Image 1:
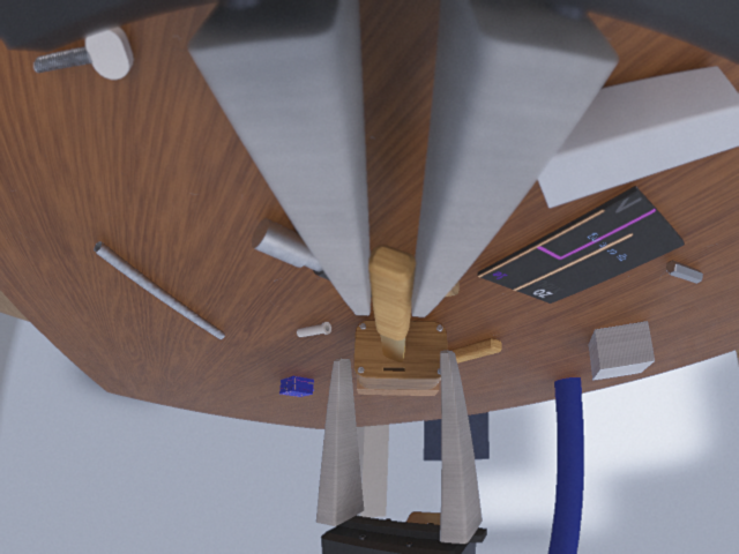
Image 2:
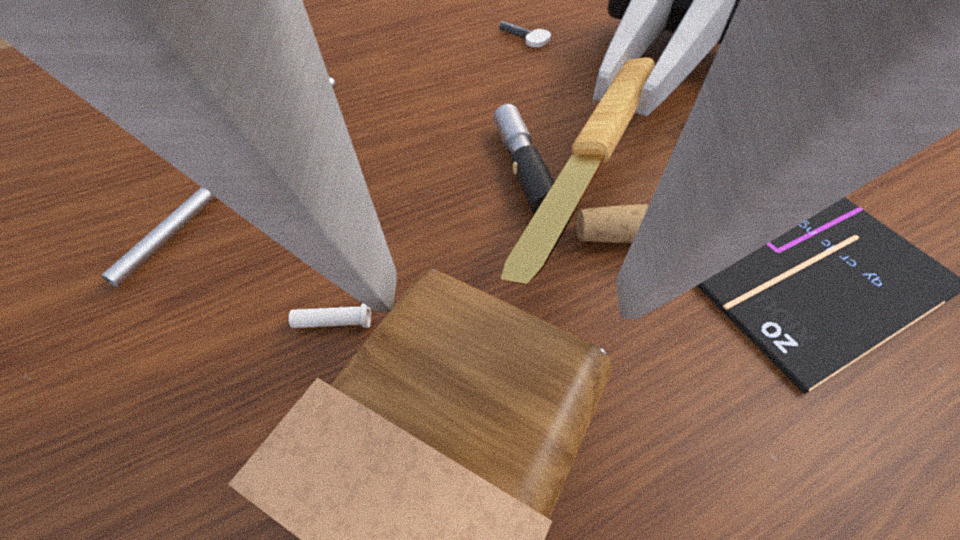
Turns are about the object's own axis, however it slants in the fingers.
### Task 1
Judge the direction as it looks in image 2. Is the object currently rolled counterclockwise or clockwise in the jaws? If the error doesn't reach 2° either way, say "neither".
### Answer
Counterclockwise
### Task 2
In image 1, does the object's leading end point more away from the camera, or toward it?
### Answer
Away
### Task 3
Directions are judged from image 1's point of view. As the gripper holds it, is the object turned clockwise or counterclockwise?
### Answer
Clockwise
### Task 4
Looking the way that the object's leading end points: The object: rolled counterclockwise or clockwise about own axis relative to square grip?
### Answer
Clockwise
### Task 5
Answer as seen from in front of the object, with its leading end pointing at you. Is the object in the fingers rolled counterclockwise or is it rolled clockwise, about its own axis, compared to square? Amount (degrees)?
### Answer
Counterclockwise, 21.2°
